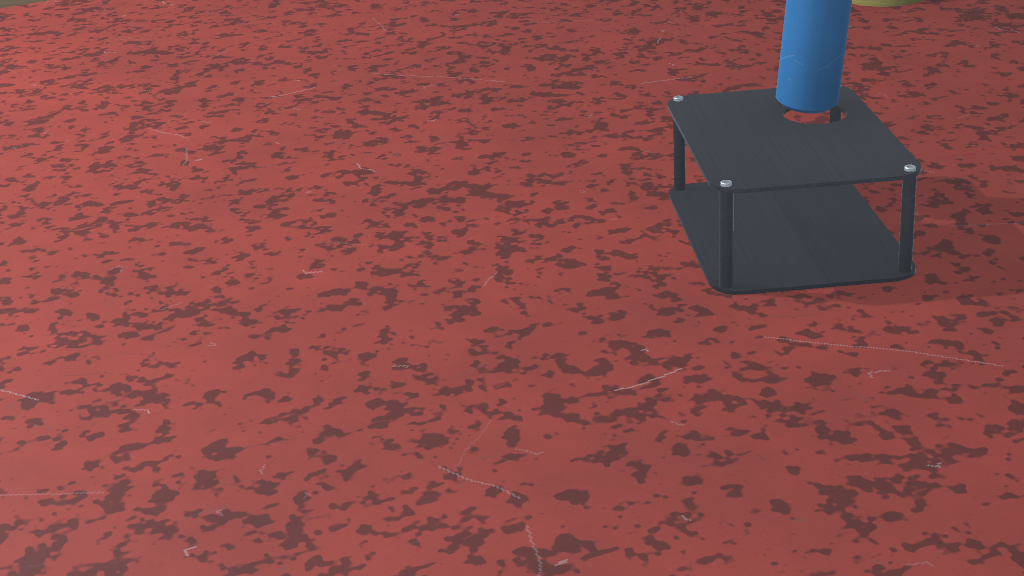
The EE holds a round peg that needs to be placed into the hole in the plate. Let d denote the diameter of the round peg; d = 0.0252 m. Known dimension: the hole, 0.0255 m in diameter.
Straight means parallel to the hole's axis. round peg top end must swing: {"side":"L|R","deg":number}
{"side":"L","deg":5}

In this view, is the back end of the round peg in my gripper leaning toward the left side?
No

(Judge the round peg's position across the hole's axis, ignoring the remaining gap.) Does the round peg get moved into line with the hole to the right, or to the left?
right

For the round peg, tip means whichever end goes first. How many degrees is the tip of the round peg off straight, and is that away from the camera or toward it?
5°, away from the camera

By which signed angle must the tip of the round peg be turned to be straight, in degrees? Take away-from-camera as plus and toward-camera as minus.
-5°

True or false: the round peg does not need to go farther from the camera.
True
